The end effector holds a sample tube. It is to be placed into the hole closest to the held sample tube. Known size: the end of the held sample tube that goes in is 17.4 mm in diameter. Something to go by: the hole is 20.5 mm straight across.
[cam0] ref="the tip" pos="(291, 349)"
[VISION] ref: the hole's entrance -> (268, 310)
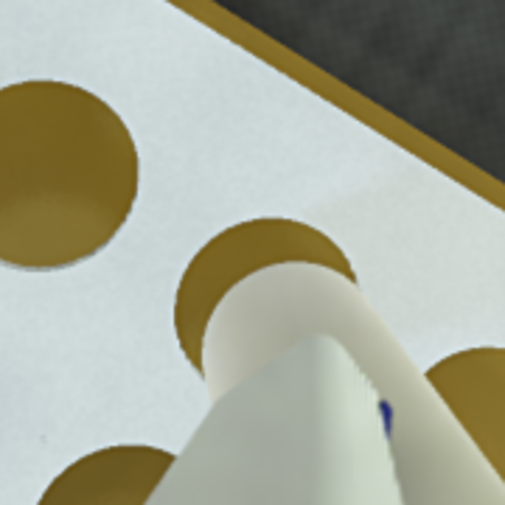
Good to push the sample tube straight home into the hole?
Yes. It's lined up and straight, so push it straight in.
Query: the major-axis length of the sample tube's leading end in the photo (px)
164 px
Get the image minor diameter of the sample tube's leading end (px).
155 px
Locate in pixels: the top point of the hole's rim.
(268, 217)
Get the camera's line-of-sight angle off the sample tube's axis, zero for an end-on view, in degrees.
14 degrees
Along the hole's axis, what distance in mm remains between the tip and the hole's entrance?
Unclear from nearly end-on: roughly 7 to 27 mm. A side view would settle it.
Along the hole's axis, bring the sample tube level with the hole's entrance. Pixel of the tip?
(270, 303)
